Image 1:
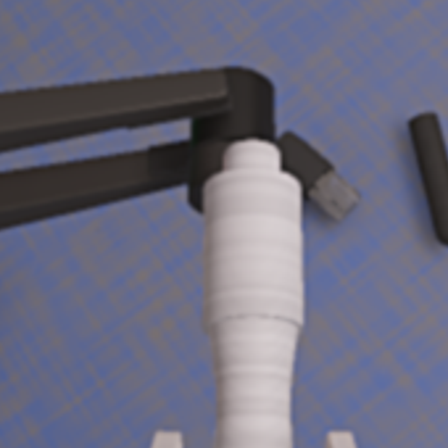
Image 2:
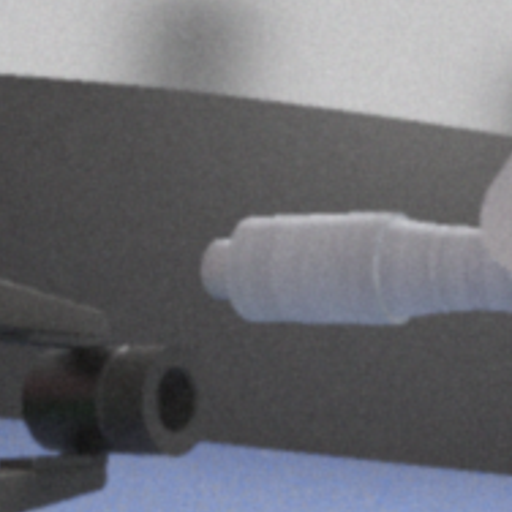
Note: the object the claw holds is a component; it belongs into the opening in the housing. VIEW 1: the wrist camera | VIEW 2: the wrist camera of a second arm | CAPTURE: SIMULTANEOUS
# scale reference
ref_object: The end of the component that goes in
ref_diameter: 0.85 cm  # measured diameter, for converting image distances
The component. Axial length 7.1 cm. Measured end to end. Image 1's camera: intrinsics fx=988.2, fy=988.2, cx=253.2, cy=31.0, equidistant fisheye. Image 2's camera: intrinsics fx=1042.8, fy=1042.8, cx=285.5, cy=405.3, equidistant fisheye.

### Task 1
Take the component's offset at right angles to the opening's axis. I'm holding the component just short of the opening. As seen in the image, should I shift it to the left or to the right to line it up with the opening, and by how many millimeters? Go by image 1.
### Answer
To the left, 3.2 mm
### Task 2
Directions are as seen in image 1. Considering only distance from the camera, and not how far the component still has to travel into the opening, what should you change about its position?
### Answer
Move it farther from the camera
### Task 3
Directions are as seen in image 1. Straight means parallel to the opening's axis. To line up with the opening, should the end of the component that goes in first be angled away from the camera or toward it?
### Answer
away
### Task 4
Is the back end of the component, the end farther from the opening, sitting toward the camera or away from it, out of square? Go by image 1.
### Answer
Away from it
